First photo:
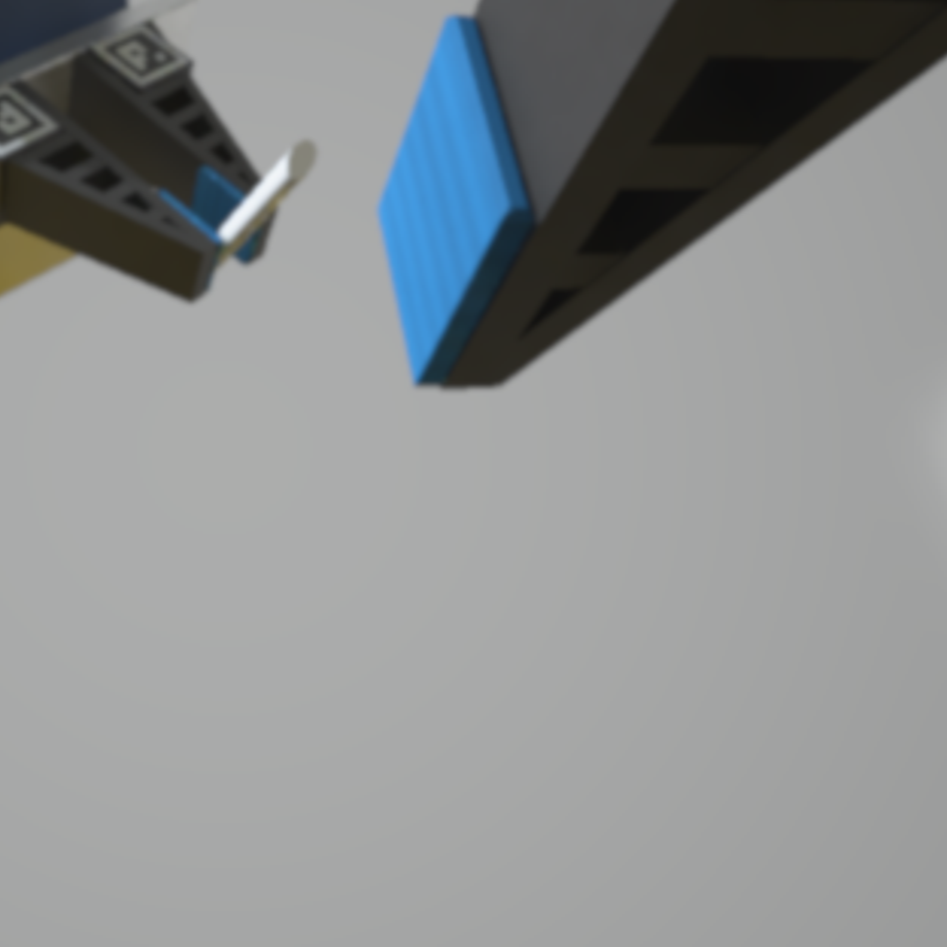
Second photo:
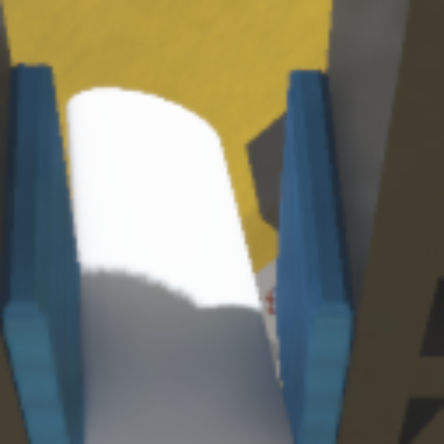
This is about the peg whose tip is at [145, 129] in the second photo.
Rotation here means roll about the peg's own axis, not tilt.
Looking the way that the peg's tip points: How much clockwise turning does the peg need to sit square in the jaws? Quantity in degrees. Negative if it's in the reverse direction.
-18.4
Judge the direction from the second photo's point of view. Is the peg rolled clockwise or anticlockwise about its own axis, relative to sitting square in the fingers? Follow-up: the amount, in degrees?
18.4° clockwise
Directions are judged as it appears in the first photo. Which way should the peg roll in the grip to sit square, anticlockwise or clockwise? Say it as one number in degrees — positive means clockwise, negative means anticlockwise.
18.4
